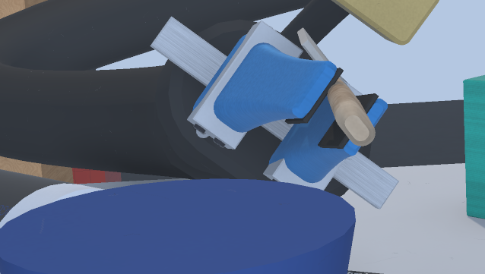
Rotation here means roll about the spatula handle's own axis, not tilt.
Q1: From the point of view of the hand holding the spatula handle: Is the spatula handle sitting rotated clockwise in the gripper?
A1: no
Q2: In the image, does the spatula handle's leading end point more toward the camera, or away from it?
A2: toward
